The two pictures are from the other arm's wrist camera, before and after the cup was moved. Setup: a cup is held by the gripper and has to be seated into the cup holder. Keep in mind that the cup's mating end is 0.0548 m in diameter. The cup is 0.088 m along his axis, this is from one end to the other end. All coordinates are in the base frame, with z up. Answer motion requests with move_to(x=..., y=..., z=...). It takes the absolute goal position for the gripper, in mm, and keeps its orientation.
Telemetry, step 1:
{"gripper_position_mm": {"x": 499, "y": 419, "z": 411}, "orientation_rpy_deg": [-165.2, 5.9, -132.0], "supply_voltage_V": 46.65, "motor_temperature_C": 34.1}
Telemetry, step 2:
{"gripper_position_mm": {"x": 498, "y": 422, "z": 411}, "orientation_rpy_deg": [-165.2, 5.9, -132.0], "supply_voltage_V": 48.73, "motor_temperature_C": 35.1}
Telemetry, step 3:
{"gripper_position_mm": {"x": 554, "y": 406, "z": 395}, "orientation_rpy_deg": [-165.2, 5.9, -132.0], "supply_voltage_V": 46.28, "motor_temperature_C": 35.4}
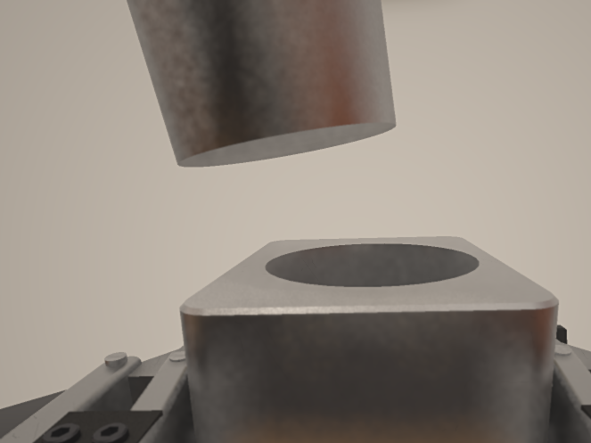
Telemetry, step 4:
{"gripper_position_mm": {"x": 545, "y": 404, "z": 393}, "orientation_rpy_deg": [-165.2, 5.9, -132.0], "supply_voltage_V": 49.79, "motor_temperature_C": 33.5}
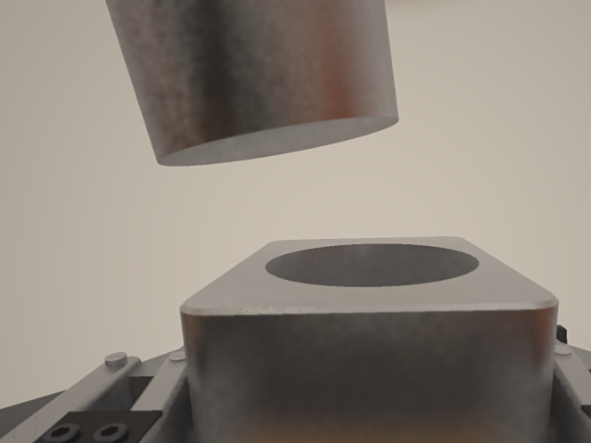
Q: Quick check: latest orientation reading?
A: [-165.2, 5.9, -132.0]

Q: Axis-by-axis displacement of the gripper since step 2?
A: {"x": 47, "y": -18, "z": -18}
